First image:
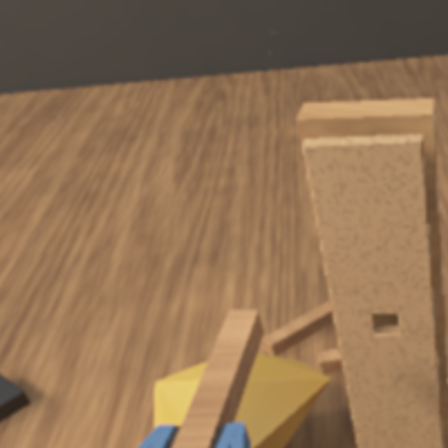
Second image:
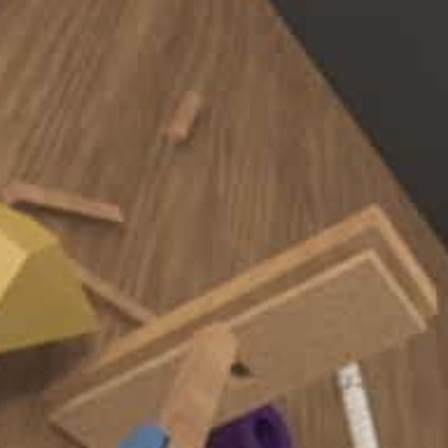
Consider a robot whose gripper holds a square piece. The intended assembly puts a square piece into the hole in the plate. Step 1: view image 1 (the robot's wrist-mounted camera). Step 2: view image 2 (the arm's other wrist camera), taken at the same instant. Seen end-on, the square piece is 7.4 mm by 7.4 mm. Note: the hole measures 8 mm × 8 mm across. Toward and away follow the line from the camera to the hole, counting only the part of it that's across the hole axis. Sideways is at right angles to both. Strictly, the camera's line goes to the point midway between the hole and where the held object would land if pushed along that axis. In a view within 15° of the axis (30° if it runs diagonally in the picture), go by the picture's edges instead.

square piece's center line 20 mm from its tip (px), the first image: [227, 374]
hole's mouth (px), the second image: [237, 374]
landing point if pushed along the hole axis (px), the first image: [271, 257]
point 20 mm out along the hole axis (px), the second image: [225, 420]
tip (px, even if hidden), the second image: [217, 335]
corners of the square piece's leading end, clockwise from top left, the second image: [198, 331], [219, 321], [236, 339], [216, 349]
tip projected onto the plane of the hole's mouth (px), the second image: [239, 268]
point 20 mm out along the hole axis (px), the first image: [382, 366]
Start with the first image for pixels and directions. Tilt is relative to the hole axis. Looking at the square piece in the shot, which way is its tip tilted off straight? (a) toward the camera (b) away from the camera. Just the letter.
a
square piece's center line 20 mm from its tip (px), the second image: [196, 391]
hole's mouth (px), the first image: [386, 324]
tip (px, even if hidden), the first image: [247, 320]
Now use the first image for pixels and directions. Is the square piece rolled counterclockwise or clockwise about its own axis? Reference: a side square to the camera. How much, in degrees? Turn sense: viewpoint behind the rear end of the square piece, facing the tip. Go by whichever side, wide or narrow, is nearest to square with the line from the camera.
Can't tell exactly from this view: somewhere between 22.0° counterclockwise and 50.0° counterclockwise. A closer look or another angle would help.
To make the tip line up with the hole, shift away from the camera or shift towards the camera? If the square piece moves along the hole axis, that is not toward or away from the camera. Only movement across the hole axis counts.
away
